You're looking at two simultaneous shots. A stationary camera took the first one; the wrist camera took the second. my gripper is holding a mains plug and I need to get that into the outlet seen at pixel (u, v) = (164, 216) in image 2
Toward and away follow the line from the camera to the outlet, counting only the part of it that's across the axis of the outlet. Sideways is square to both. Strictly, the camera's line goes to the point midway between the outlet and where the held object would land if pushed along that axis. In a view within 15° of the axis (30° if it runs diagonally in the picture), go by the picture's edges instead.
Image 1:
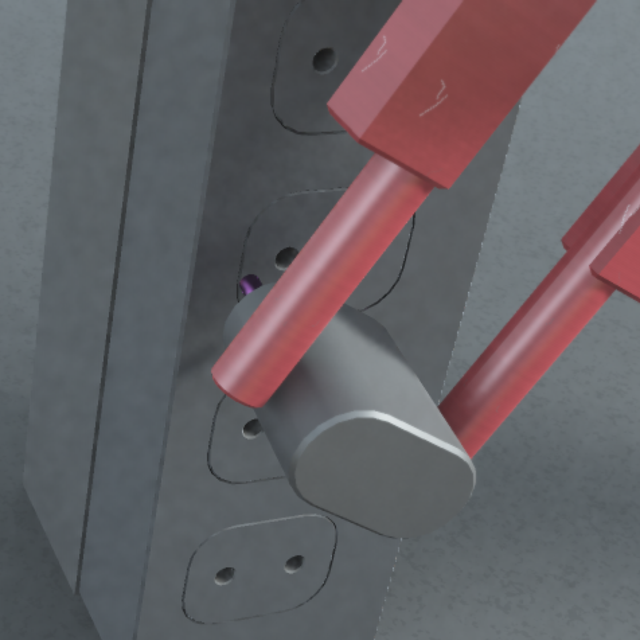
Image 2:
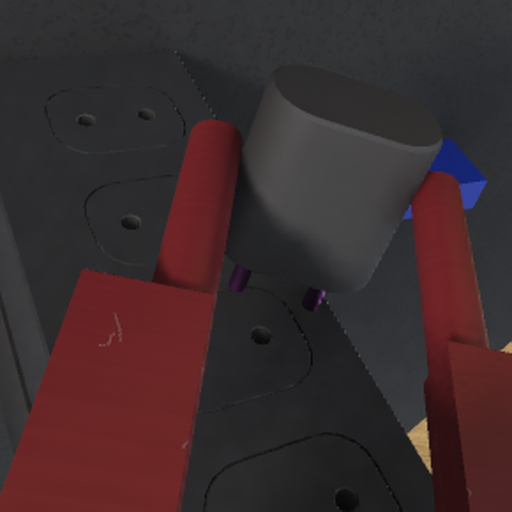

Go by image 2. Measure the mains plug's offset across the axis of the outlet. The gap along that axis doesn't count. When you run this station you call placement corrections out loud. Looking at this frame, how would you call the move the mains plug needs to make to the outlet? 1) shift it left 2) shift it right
1
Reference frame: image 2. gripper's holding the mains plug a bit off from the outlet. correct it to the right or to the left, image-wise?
to the left
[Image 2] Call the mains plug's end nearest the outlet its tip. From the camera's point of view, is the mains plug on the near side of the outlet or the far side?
The near side.
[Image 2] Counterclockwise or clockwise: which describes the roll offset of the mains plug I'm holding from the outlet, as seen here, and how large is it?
Clockwise, 29°.
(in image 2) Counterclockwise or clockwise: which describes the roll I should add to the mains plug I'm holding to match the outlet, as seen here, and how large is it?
Counterclockwise, 29°.
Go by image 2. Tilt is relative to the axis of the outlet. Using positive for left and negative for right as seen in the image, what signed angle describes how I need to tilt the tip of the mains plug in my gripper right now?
-6°
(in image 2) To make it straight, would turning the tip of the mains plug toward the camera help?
No
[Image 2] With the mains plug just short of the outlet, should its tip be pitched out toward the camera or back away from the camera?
Back away from the camera
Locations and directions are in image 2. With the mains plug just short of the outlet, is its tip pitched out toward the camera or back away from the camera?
Out toward the camera
